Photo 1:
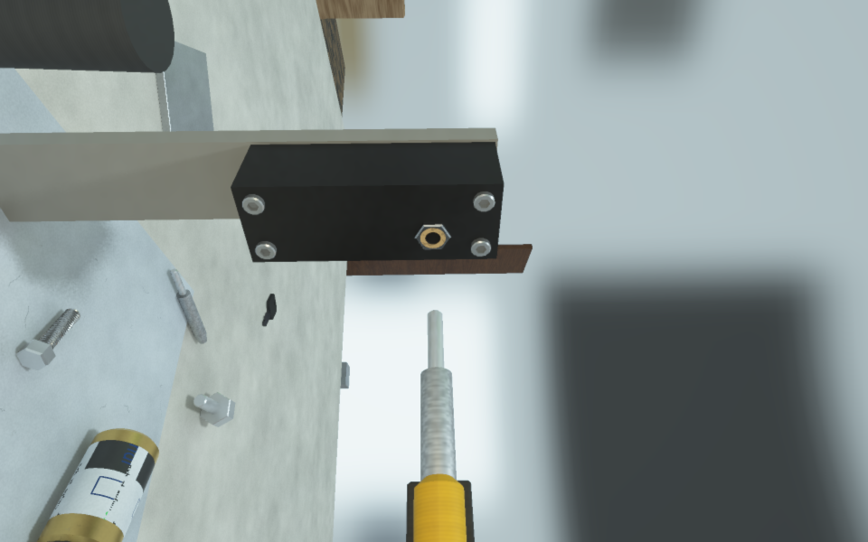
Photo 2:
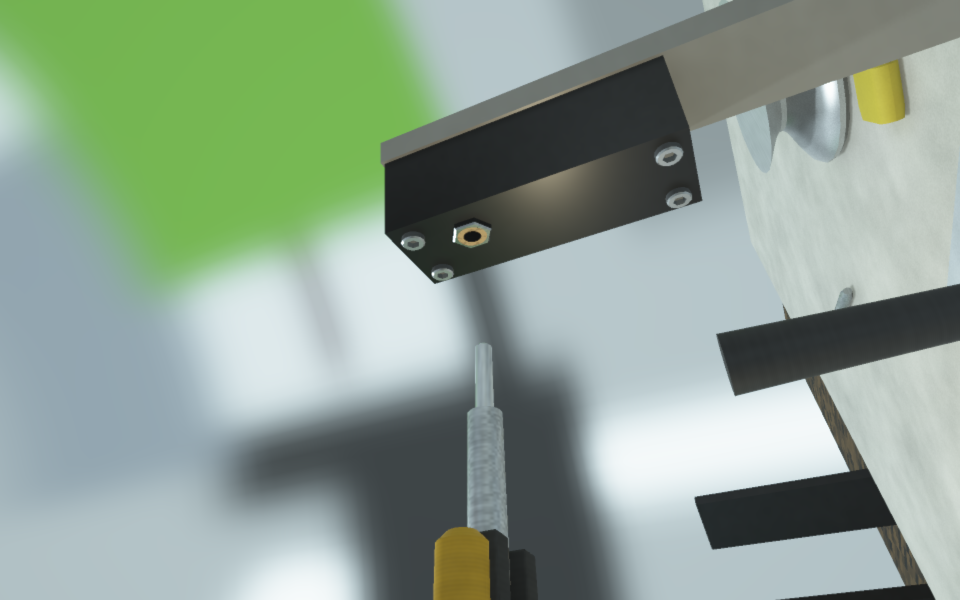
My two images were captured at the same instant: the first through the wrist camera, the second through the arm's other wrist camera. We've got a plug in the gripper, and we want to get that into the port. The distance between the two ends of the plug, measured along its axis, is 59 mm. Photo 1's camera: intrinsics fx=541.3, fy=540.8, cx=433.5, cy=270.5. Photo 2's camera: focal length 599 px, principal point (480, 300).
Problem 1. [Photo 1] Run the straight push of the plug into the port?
Not yet. Swing the plug's rear end 9° nearer to the camera, pivoting on its tip. Then push it straight in.
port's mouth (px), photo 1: (432, 238)
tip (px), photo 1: (434, 312)
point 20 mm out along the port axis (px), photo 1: (434, 283)
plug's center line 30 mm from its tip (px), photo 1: (437, 422)
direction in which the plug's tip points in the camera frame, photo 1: [-0.02, -0.77, 0.63]
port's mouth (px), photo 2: (472, 236)
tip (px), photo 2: (483, 346)
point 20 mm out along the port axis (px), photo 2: (478, 301)
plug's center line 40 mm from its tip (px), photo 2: (487, 516)
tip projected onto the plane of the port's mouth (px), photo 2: (473, 237)
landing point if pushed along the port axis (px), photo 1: (432, 237)
